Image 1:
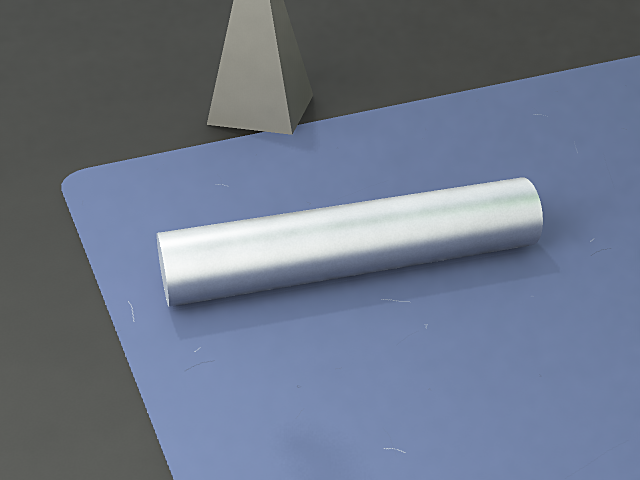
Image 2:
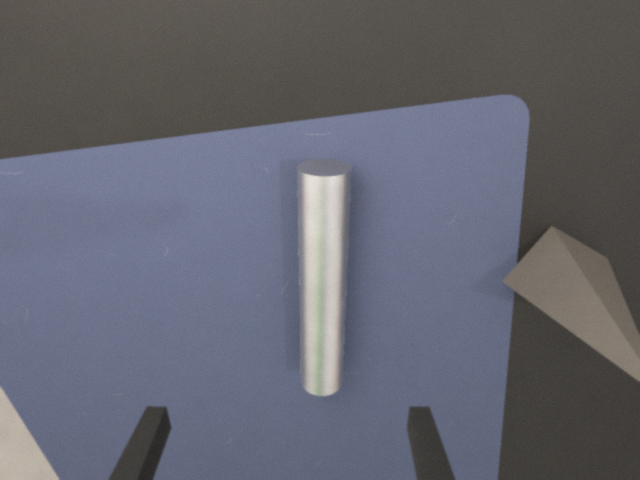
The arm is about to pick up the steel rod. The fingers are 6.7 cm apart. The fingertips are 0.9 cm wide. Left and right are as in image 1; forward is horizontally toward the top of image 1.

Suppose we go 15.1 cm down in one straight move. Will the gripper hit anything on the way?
No.
